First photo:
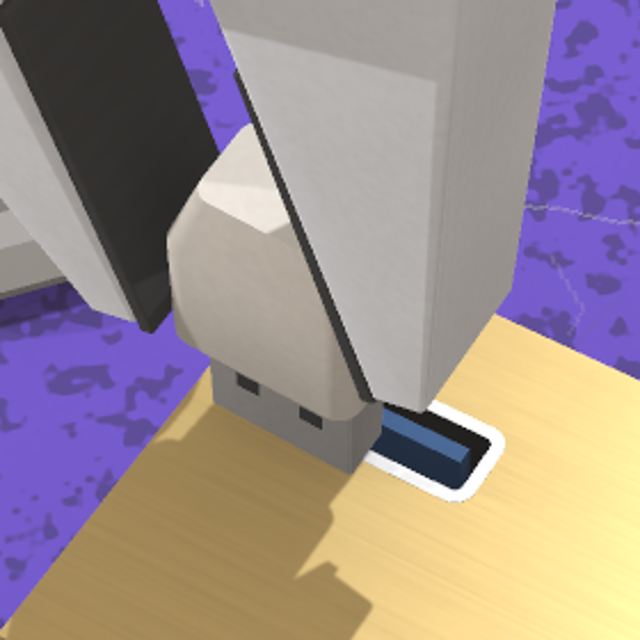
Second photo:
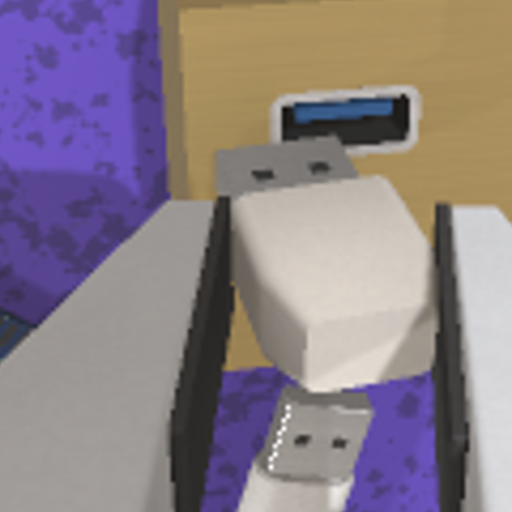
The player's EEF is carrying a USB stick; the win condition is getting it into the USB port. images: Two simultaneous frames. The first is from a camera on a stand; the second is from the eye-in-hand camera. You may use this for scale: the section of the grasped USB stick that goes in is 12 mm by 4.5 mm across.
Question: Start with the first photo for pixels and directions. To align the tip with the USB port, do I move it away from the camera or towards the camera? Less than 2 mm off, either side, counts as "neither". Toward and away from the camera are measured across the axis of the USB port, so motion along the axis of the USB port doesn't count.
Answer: neither
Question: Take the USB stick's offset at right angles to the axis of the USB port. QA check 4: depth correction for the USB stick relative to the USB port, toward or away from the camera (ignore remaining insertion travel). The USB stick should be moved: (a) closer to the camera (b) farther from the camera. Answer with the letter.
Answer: a
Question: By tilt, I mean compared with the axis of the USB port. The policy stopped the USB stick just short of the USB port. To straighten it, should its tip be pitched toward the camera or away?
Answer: Its tip should be pitched toward the camera.
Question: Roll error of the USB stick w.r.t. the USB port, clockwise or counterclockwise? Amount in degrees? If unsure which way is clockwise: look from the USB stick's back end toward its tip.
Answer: 0°
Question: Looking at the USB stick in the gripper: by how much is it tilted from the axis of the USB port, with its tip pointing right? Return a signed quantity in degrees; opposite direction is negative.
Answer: -2
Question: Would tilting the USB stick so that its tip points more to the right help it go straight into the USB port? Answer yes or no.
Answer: yes
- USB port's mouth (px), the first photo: [402, 431]
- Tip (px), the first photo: [297, 417]
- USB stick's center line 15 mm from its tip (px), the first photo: [294, 309]
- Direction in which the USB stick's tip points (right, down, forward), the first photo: [-0.07, 0.56, 0.82]
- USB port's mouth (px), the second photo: [345, 123]
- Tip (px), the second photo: [276, 161]
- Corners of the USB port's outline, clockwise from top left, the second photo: [281, 104], [410, 94], [408, 141], [281, 152]
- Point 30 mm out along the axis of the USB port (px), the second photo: [429, 294]
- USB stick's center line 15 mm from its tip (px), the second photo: [319, 247]
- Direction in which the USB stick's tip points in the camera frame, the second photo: [-0.29, -0.56, 0.78]
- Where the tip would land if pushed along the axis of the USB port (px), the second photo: [274, 158]
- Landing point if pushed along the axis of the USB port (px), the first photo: [298, 422]
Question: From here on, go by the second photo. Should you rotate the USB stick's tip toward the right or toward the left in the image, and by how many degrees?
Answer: Toward the right, 4°
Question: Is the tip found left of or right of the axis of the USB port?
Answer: Left
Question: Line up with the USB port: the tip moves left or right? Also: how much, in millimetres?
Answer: 7.7 mm right
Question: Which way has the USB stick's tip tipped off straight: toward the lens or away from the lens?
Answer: Toward the lens, by 4°.
